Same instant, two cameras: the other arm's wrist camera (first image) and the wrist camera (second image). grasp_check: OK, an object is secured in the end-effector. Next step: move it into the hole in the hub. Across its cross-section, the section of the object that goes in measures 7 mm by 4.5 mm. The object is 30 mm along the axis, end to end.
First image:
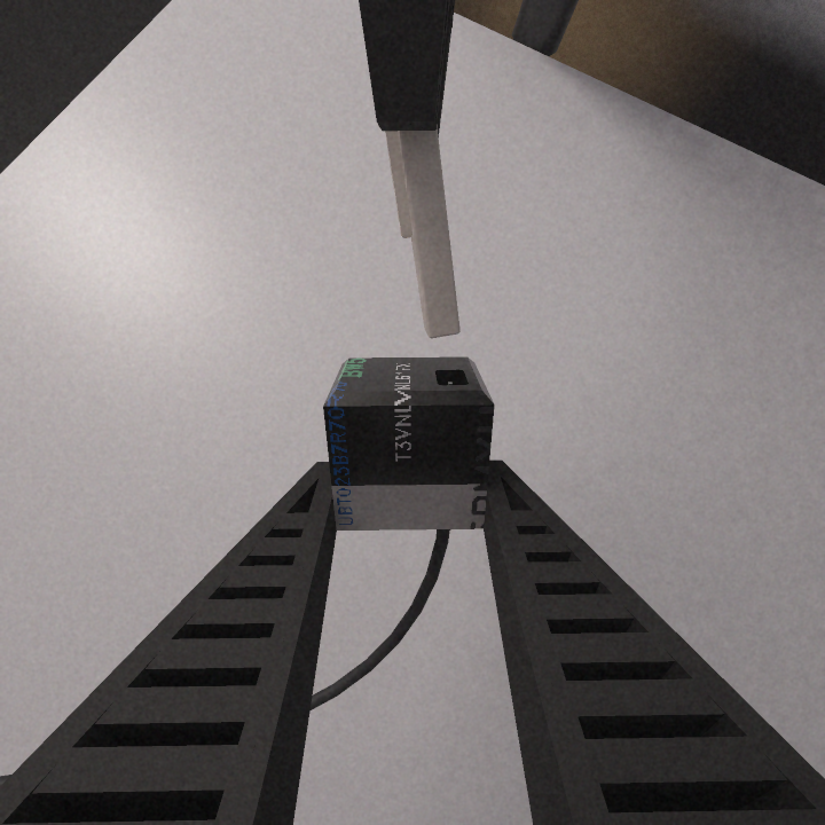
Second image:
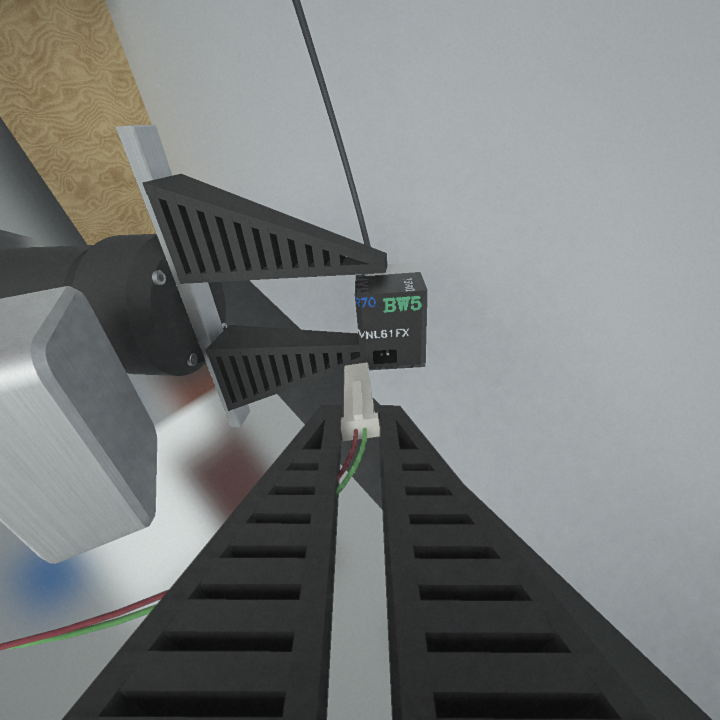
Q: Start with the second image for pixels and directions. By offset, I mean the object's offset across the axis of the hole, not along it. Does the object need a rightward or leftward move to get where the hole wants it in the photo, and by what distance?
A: Rightward, 9 mm

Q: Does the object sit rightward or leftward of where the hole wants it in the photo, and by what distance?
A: Leftward, 9 mm

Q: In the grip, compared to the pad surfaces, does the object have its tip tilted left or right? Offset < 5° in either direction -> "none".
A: none

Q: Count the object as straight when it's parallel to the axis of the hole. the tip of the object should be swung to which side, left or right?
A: right

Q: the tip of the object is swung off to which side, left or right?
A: left

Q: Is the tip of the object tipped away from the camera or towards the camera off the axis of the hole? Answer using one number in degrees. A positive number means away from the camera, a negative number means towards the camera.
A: 9

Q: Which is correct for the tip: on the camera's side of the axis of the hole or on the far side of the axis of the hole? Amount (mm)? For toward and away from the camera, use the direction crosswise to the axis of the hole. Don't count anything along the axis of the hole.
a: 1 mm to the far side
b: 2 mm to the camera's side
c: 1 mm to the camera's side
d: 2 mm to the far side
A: b

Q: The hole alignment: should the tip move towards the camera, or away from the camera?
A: Away

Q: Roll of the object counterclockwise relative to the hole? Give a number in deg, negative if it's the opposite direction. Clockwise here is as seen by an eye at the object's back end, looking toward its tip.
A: 4
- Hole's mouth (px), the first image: [451, 377]
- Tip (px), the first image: [441, 331]
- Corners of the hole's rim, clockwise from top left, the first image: [434, 370], [463, 369], [469, 385], [437, 385]
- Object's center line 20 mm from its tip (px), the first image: [421, 177]
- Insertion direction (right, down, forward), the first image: [0.01, 0.91, 0.43]
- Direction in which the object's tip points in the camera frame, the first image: [0.16, 0.91, 0.38]
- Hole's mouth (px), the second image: [385, 356]
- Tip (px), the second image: [357, 370]
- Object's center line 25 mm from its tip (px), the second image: [359, 418]
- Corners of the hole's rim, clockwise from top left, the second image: [372, 350], [396, 349], [397, 362], [373, 364]
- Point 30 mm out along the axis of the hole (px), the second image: [391, 421]
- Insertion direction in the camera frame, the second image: [0.00, -0.55, 0.83]
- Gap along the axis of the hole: 10 mm
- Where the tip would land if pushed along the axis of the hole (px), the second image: [357, 351]
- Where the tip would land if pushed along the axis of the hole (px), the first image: [440, 396]

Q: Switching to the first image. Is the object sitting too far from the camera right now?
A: No

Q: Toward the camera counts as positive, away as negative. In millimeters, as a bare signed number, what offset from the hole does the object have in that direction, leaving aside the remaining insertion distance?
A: 9

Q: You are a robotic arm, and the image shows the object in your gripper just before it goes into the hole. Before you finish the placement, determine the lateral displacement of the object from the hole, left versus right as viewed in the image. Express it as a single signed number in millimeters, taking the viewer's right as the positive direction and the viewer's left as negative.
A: -2 mm

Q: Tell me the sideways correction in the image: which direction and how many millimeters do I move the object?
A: Right, 2 mm
